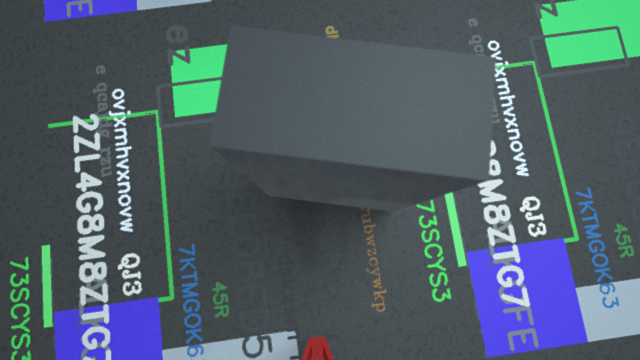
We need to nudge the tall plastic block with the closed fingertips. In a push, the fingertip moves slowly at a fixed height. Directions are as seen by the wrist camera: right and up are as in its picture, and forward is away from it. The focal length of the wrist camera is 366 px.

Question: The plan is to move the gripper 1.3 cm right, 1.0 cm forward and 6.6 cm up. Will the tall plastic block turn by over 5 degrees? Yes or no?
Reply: Yes

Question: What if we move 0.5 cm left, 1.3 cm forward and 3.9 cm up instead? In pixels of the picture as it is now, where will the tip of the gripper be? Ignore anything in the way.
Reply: [305, 240]

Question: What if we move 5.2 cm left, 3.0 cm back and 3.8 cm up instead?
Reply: [154, 266]

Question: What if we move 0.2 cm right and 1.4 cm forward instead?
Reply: [322, 328]

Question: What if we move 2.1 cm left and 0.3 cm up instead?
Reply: [264, 335]
